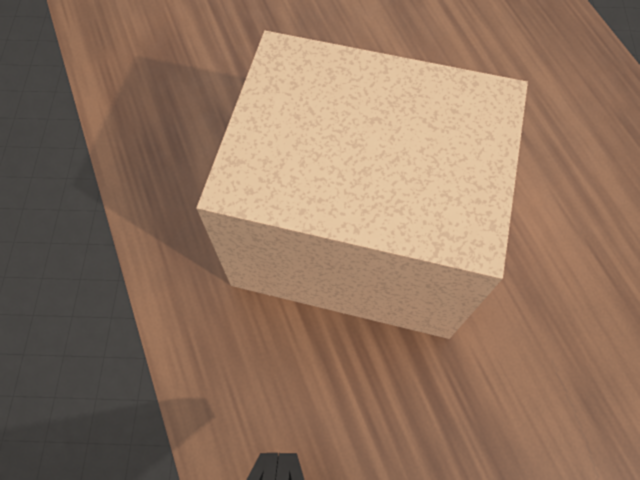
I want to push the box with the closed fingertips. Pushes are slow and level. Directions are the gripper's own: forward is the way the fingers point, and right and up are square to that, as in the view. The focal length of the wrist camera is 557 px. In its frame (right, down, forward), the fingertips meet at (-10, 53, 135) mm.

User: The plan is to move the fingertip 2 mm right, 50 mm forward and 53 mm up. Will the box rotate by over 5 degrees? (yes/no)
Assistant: yes

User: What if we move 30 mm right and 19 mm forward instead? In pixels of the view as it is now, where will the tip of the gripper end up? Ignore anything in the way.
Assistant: (391, 412)
